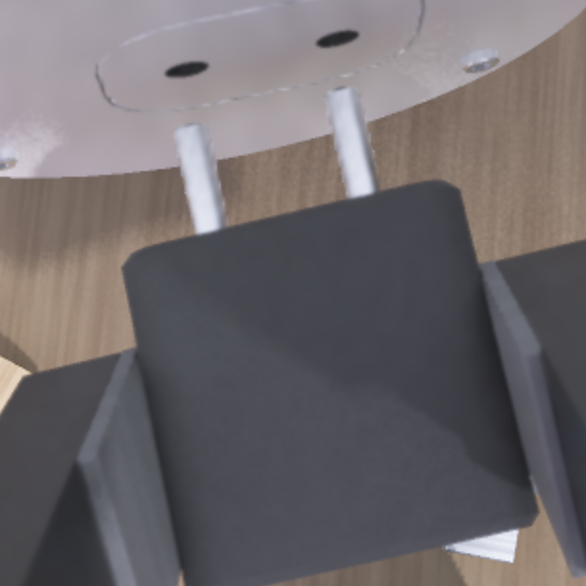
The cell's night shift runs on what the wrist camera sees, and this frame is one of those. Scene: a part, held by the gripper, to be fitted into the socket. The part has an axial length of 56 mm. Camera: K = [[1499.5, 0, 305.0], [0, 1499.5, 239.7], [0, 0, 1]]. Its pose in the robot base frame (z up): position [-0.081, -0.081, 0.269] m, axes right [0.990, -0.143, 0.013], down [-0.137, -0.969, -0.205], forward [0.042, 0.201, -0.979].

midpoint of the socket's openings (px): [262, 54]
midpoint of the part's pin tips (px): [265, 109]
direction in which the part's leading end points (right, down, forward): [-0.21, -0.96, 0.20]
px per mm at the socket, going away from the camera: 2.6
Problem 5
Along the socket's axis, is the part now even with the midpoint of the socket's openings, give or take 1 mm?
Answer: no
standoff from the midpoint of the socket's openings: 7 mm
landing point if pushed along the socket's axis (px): [253, 56]
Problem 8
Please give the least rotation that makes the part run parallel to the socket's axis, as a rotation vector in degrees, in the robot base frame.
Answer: [0, 0, 0]
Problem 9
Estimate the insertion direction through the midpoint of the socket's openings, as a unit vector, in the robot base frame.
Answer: [-0.07, 1.00, 0.00]
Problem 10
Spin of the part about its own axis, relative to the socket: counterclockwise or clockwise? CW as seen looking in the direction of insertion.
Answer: counterclockwise
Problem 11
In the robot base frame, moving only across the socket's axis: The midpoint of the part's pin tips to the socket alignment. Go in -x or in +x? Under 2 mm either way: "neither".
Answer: neither
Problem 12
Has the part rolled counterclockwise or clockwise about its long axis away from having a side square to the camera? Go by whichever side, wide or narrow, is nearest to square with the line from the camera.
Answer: counterclockwise
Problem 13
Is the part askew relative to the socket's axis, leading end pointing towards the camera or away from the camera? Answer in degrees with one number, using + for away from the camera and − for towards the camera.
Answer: 0.0
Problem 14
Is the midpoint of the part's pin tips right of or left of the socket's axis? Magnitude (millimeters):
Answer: left, 1 mm
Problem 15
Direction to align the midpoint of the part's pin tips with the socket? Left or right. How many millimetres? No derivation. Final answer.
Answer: right, 1 mm
